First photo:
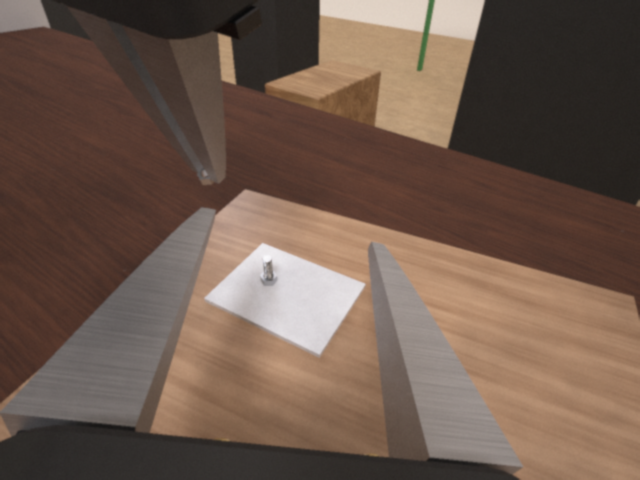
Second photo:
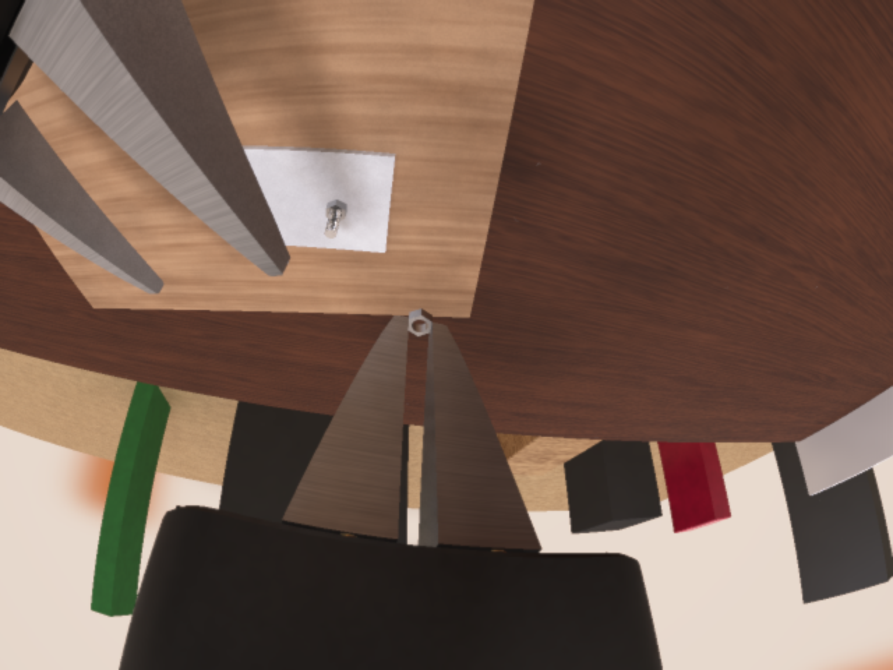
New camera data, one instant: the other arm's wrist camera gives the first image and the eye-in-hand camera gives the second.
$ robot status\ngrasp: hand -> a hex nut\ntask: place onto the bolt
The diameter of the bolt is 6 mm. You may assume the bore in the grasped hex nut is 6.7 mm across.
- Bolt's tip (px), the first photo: (267,258)
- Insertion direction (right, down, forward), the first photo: [-0.03, 0.78, 0.63]
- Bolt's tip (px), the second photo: (330,234)
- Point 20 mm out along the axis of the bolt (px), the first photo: (265,233)
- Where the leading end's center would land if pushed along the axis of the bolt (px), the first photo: (217,231)
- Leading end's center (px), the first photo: (208,179)
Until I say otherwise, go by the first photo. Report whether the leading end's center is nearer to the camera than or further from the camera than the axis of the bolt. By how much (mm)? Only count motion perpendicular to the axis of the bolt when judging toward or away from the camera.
Further, 33 mm
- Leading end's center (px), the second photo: (420,318)
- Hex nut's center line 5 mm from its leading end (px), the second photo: (419,325)
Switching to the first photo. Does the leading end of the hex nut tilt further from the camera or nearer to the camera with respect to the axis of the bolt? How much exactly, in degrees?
Further, 14 degrees
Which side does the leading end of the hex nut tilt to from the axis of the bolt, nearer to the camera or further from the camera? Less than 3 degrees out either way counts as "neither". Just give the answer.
Further
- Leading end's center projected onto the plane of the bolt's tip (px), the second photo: (421,250)
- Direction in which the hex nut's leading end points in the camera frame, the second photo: [-0.01, -0.63, 0.77]
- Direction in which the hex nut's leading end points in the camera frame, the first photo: [0.07, 0.57, 0.82]
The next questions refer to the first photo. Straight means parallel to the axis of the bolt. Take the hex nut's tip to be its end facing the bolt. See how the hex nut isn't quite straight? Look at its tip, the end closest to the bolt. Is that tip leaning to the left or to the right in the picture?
Right
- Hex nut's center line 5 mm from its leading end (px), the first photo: (206,173)
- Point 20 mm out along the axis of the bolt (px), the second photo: (323,265)
